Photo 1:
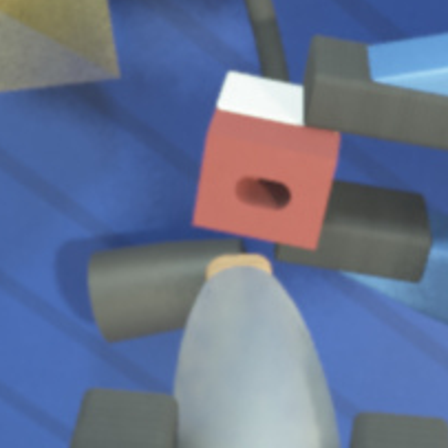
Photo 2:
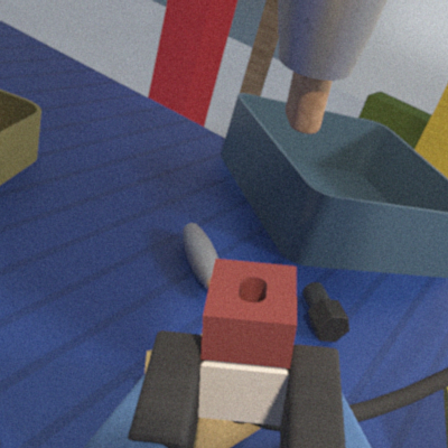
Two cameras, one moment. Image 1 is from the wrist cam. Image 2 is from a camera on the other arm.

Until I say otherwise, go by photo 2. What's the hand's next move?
Swing the held workpiece's tail end 5 degrees left and 9 degrees to the far side, pivoting on its leading end. Roll it 13 degrees clockwise, as seen from its tail end. Shift the held workpiece 4 mm left and 1 mm to the near side. Then slide it straight in.
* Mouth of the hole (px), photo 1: [262, 193]
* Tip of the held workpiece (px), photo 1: [238, 270]
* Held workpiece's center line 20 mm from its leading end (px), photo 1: [246, 358]
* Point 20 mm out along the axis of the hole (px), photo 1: [245, 264]
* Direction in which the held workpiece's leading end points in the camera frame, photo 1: [-0.05, -0.53, 0.85]
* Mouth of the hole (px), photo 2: [253, 289]
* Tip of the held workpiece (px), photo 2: [301, 120]
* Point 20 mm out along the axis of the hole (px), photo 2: [264, 177]
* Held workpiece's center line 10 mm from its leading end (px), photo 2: [319, 48]
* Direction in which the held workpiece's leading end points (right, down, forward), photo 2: [-0.15, 0.69, 0.71]
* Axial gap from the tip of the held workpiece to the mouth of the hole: 29 mm
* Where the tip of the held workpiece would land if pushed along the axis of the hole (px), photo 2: [279, 290]
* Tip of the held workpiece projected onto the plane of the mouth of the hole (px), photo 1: [264, 164]

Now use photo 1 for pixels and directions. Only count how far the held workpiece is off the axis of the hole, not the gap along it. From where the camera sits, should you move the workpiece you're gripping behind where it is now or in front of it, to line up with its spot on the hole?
Behind

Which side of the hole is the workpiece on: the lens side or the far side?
the lens side
